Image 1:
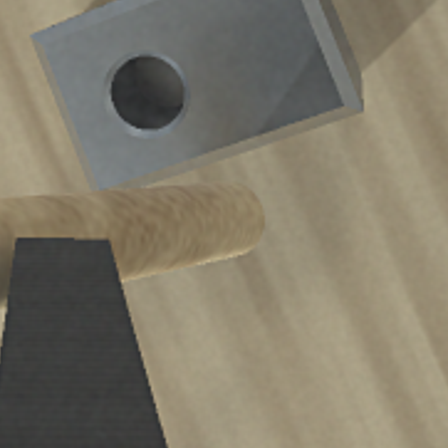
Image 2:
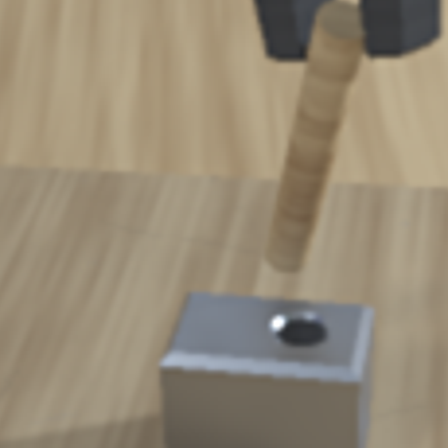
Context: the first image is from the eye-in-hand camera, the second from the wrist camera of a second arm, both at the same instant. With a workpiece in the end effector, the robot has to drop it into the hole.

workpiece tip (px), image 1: [230, 218]
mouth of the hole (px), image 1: [145, 94]
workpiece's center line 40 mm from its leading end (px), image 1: [10, 250]
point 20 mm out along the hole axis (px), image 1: [104, 134]
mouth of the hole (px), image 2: [301, 329]
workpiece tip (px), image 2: [286, 255]
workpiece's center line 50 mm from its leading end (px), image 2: [338, 40]
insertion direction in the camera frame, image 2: [0.02, 0.76, 0.65]
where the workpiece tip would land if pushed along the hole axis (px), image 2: [286, 277]
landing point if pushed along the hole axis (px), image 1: [235, 205]
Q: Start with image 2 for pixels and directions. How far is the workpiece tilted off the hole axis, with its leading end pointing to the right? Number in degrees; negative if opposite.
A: -9
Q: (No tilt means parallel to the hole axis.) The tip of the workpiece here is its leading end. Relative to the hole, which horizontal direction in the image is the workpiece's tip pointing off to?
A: Left
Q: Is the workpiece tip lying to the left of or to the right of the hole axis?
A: left
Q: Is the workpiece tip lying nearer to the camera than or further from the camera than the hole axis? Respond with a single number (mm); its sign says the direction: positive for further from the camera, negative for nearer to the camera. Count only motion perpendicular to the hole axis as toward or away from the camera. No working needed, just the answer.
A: 15.8
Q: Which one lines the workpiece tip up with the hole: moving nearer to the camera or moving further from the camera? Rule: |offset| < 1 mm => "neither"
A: nearer
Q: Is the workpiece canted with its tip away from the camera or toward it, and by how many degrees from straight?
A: Tip away from the camera, 20°
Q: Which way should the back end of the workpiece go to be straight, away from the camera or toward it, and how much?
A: Away from the camera, 20 degrees.
